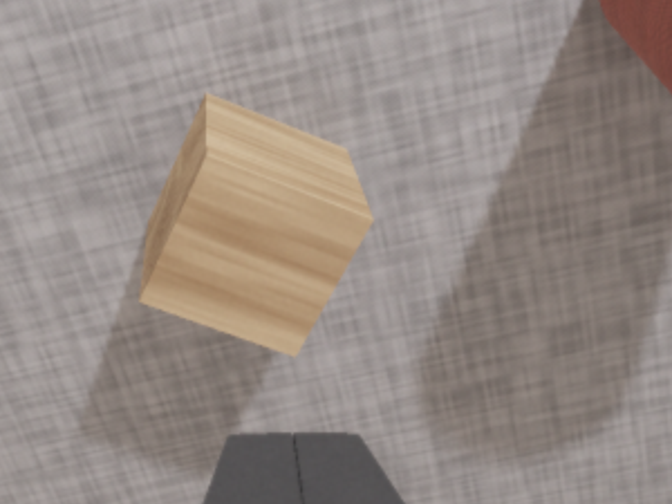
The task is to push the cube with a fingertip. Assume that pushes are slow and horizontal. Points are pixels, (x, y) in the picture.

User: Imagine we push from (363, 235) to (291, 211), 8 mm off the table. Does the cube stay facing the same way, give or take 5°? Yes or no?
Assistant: Yes

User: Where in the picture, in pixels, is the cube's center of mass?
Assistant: (249, 220)

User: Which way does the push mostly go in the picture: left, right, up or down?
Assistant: left
